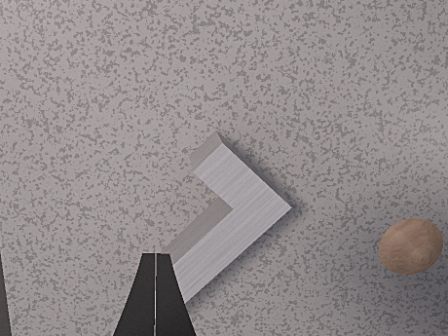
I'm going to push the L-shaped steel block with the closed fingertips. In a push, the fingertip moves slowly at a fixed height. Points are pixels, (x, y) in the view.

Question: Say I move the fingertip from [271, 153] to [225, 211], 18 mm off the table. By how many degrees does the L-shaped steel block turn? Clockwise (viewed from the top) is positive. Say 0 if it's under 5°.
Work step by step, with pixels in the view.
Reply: In the view, it goes mostly down.
The center of mass is at [209, 229].
The push's line passes through the center of mass.
Pushing down, through the center of mass, slides it with almost no turn.
Answer: 0
